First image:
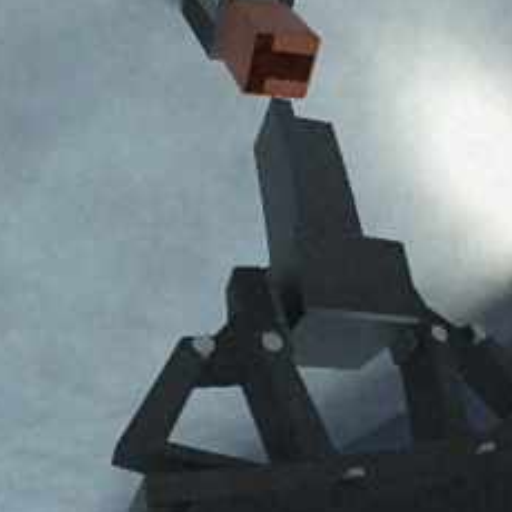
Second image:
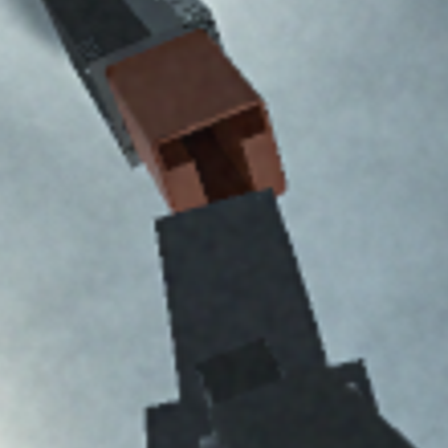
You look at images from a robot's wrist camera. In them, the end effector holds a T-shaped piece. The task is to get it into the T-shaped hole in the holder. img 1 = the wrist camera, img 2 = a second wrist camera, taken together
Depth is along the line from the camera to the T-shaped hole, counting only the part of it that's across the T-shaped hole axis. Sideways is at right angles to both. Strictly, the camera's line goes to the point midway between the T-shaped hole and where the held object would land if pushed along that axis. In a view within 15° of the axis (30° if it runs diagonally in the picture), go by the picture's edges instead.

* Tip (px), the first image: (294, 128)
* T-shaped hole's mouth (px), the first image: (281, 65)
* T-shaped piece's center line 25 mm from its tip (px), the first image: (310, 191)
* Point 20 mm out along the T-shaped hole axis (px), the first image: (303, 95)
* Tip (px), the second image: (227, 252)
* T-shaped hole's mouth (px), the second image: (222, 168)
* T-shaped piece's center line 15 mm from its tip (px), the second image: (240, 304)
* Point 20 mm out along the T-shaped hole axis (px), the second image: (260, 228)
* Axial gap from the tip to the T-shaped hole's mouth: 26.1 mm
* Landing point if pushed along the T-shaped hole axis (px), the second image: (181, 172)
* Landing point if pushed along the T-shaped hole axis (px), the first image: (268, 86)
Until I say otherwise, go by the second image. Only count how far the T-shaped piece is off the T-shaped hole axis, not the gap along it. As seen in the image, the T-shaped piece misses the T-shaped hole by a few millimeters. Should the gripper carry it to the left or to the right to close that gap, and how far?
To the right, 7.7 mm
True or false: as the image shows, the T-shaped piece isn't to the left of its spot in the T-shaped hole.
False
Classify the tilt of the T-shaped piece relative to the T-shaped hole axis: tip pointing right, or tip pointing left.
Right
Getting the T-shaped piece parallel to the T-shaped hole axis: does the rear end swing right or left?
Right
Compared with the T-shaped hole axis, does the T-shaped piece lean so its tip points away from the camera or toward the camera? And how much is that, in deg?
9° away
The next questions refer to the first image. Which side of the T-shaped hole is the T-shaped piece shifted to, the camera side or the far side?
The far side, 4.0 mm.
